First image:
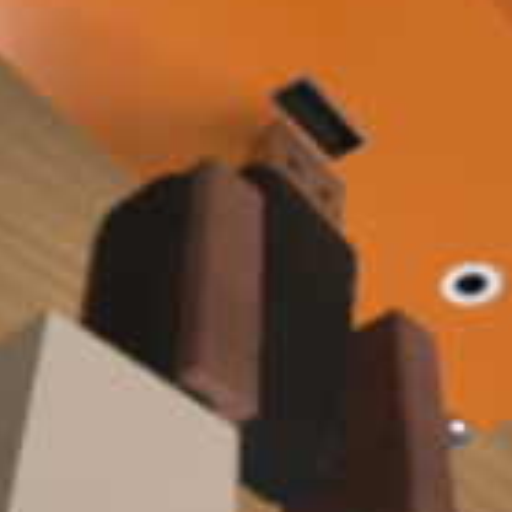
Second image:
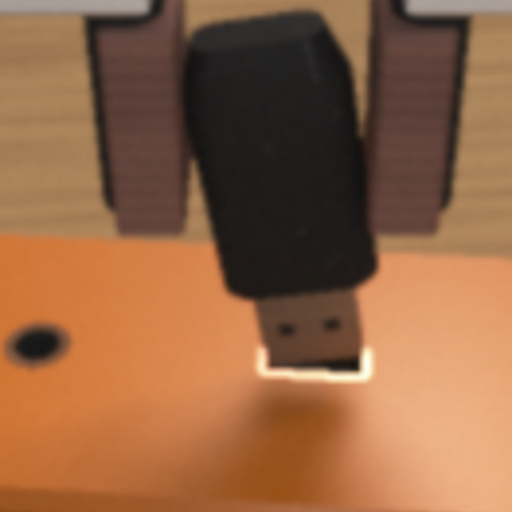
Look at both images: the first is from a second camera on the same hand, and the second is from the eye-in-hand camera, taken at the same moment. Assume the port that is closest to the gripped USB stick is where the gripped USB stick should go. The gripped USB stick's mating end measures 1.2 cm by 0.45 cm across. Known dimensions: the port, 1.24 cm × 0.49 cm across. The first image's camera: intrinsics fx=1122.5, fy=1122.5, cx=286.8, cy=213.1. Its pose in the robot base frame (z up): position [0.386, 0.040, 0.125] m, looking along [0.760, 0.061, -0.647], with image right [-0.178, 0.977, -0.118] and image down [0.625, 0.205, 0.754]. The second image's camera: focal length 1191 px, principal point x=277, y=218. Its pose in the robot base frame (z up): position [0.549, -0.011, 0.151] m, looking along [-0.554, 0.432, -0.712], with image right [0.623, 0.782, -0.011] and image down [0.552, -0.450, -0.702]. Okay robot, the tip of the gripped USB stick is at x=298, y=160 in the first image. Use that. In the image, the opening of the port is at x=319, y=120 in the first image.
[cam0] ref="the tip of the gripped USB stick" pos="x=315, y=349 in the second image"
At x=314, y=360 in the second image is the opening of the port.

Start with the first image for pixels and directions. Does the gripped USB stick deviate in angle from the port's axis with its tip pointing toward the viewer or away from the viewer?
Away

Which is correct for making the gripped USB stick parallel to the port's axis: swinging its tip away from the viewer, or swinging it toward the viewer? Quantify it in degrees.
Toward, 7°

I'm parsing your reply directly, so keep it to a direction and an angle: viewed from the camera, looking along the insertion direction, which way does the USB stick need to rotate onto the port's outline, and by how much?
clockwise 4°

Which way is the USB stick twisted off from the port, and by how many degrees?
Counterclockwise, 4°

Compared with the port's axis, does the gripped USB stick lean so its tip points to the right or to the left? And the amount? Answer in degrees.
Right, 5°

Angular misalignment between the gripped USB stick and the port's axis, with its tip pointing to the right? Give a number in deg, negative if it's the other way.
5
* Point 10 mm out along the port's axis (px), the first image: x=320, y=178
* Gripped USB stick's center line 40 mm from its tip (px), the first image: x=257, y=421
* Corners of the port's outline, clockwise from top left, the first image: x=270, y=96, x=305, y=76, x=365, y=143, x=332, y=161
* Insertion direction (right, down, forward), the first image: [0.00, -0.70, 0.71]
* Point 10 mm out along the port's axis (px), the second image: x=315, y=300
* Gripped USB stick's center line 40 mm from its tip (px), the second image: x=262, y=64
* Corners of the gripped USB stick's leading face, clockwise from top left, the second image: x=266, y=342, x=363, y=331, x=365, y=356, x=266, y=367
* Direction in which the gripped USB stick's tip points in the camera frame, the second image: [0.15, 0.79, 0.59]
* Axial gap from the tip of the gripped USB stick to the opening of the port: 5 mm
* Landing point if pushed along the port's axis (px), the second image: x=314, y=377
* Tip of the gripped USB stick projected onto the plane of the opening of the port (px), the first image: x=298, y=133
